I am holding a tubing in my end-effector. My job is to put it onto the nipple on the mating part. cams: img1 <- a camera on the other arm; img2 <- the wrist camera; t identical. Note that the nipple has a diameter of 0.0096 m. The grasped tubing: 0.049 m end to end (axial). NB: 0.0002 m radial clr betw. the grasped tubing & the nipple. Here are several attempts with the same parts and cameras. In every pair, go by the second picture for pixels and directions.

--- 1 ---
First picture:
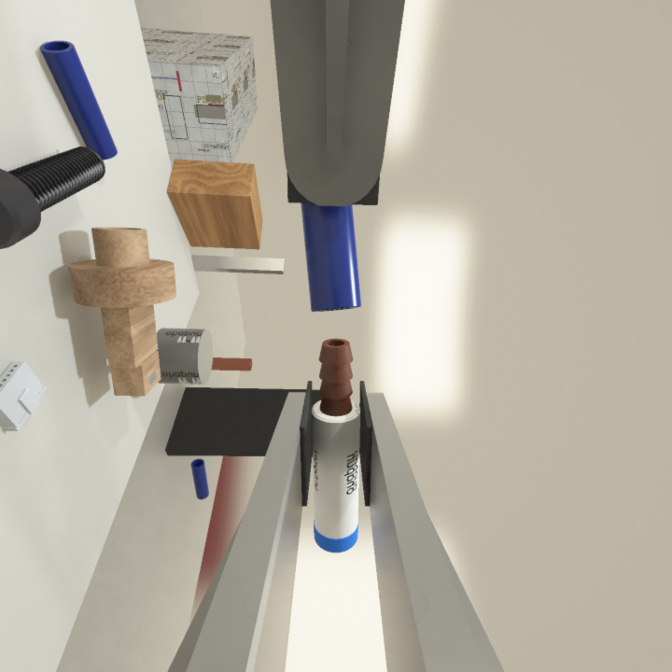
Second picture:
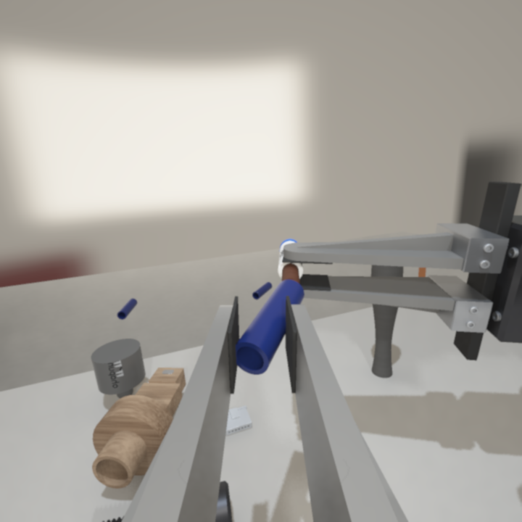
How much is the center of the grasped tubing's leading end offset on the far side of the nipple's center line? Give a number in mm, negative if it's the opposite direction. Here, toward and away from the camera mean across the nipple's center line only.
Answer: -0.1

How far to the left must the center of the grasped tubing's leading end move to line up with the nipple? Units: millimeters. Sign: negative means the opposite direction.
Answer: -0.1

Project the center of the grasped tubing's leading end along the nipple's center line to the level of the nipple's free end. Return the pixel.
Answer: (290, 284)

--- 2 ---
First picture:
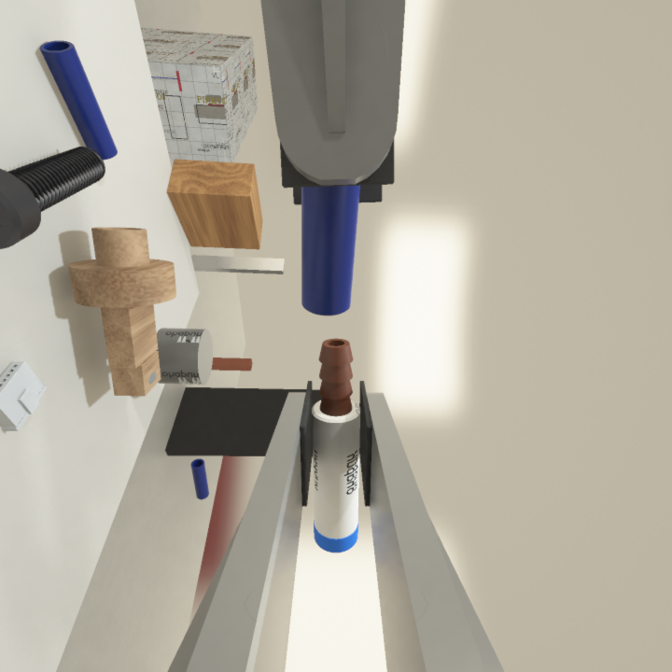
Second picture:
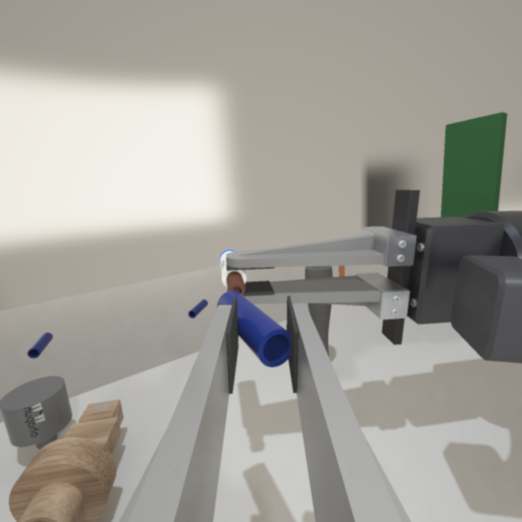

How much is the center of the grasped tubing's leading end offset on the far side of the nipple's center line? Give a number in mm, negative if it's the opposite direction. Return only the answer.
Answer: 2.1

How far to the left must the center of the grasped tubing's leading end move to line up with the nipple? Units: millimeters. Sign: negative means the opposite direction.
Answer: -4.5

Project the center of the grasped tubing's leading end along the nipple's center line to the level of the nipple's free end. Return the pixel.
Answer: (229, 296)
